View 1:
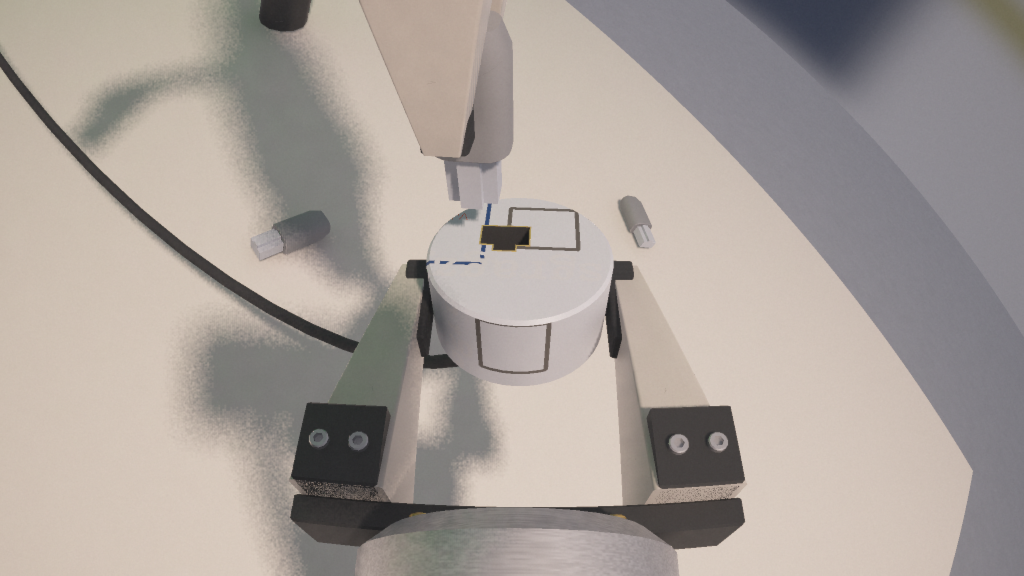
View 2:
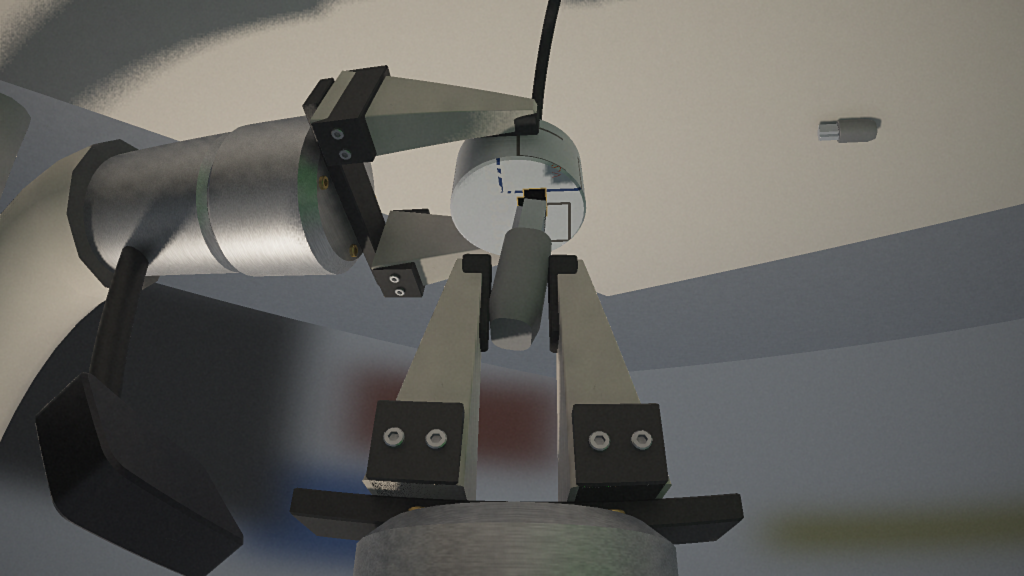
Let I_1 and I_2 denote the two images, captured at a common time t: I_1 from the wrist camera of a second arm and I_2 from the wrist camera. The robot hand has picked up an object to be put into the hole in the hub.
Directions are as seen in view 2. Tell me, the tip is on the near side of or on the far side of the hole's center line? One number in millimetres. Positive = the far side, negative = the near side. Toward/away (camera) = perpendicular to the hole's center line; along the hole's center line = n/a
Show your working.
View 2: tip at [535, 213], hole at [535, 202]
View 1: tip at [475, 193], hole at [505, 235]
Let g be the gap along the axis, d the offset away from view 2's camera, and s the offset to the right in view 2
s ≈ -0.1 mm
In view 2 it looks 3.2 mm out along the axis: 0.66 g + 0.75 d = 3.2
In view 1 it looks -6.9 mm across the axis (right is positive): 0.99 d + 0.1 s = -6.9
Solving: g = 12.8 mm, d = -7.0 mm
Answer: -7.0
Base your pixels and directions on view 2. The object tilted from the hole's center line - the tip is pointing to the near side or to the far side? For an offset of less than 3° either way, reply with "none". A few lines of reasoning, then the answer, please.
If it were straight, the object would be seen about 42° from end-on
It's seen about 43° from end-on
Its back end leans 43 - 42 = 1° to the far side, so its tip points to the near side
Answer: none
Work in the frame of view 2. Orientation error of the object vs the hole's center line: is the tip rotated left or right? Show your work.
Tip at [535, 213]
30 mm back along its center line: [520, 289]
If it were straight, that would be at [536, 289]
The difference has a component of 16.5 px left
At about 3.75 px/mm, that's 16.5 / 3.75 = 4.4 mm
Its back end leans asin(4.4 / 30) = 8° that way, so its tip points right
Answer: right
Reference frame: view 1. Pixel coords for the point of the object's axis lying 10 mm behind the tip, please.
[473, 161]
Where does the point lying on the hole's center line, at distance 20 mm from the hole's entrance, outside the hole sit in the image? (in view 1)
[504, 168]
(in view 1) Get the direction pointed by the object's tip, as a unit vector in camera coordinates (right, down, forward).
[0.01, 0.59, 0.81]
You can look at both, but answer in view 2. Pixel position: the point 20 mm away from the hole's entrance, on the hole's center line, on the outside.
[536, 246]
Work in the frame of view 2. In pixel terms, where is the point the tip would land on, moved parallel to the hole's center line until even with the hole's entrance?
[534, 186]
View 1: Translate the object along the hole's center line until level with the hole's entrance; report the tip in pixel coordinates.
[478, 234]
